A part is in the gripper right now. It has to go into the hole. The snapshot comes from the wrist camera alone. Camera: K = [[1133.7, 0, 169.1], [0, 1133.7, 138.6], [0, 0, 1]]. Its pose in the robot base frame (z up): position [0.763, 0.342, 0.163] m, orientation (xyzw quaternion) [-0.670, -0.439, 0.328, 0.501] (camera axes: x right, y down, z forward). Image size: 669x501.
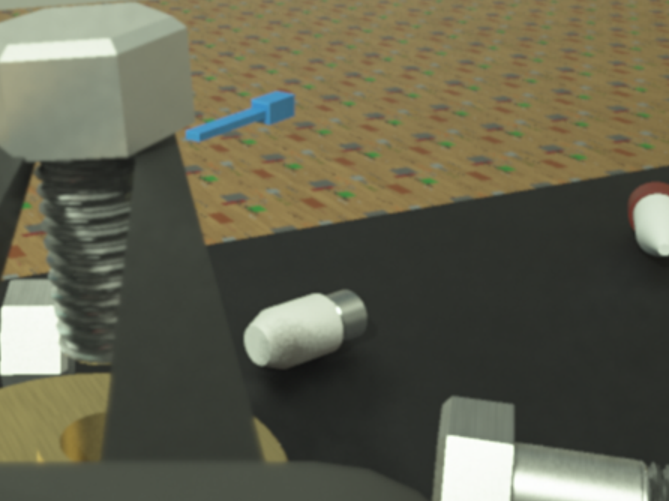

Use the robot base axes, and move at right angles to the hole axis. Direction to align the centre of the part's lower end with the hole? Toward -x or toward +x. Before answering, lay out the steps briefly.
Move to the right ≈ 0.1 mm, along [0.35, 0.94, 0.00]
Move further from the camera ≈ 0.8 mm, along [-0.94, 0.35, 0.00]
x: 0.1 × 0.35 + 0.8 × -0.94 = -0.7 mm
Final answer: -x
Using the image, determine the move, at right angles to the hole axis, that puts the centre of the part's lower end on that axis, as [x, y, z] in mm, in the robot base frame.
[-0.7, 0.4, 0.0]
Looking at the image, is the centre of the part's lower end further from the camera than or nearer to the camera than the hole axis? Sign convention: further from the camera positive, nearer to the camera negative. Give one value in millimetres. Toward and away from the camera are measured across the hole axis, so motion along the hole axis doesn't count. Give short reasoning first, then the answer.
Lower end at [113, 338], hole at [115, 439]
Gap along the axis ≈ 20.6 mm
Pushed straight in, it lands at [114, 441]
Its miss has a component of 2.3 px nearer to the camera
Scale that way ≈ 2.94 px/mm
Offset = 2.3 / 2.94 = 0.8 mm
Final answer: -0.8
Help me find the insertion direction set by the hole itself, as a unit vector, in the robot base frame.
[0.00, 0.00, -1.00]
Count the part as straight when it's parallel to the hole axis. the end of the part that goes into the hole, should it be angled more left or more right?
left
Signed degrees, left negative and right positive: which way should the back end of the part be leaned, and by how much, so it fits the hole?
+5°
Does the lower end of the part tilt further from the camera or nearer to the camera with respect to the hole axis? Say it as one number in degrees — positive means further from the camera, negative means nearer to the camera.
1
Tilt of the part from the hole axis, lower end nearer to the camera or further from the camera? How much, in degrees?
1 deg further
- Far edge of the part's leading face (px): [112, 315]
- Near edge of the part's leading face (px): [113, 364]
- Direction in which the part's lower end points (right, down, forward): [0.09, 0.95, 0.31]
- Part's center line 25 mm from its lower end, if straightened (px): [111, 205]
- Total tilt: 5 deg
